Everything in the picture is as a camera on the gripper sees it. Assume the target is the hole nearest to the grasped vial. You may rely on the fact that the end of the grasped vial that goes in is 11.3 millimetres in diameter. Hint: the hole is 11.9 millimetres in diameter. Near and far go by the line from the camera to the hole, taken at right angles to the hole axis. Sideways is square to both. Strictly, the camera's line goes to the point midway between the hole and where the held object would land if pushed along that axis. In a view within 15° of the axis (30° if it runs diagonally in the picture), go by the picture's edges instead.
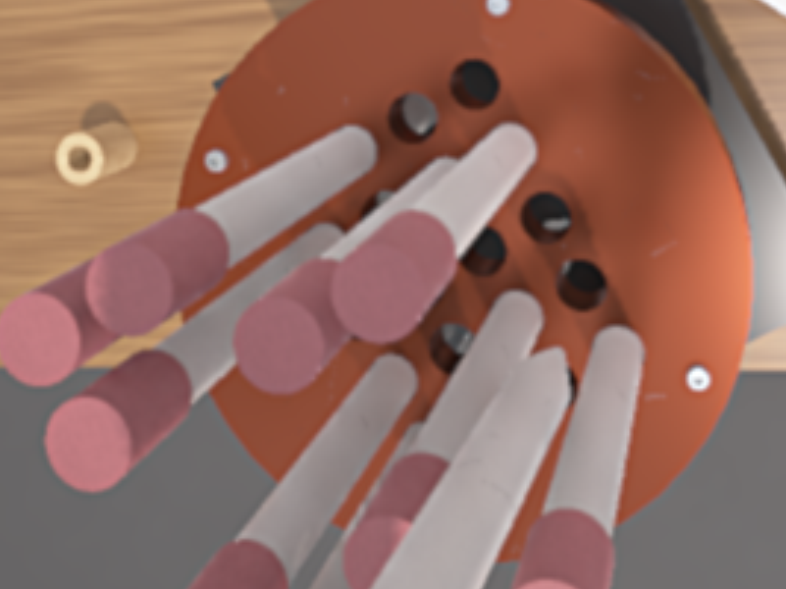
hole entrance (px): (581, 285)
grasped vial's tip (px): (557, 354)
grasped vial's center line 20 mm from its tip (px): (516, 428)
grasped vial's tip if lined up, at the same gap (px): (558, 345)
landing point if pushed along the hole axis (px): (581, 293)
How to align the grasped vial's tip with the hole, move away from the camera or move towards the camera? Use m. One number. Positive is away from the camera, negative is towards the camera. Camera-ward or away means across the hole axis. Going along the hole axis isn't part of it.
-0.002
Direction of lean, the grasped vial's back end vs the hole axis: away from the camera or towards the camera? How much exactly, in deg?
0 deg
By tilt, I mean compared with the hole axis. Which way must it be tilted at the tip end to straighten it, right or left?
left
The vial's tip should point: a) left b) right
a
